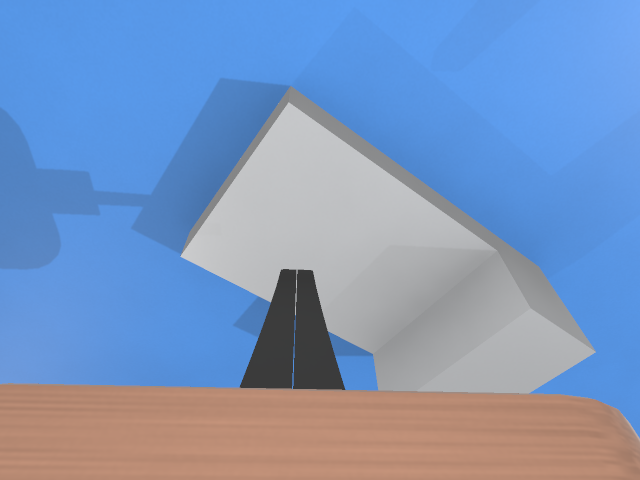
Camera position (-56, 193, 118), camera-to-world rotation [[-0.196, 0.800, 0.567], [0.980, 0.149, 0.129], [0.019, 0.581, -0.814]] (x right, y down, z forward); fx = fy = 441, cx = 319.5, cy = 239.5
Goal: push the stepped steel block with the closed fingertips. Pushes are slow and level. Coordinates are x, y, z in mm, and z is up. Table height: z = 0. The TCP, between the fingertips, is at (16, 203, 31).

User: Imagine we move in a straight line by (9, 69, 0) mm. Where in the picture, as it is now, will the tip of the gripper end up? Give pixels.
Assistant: (529, 331)

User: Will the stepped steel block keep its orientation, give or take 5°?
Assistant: No.
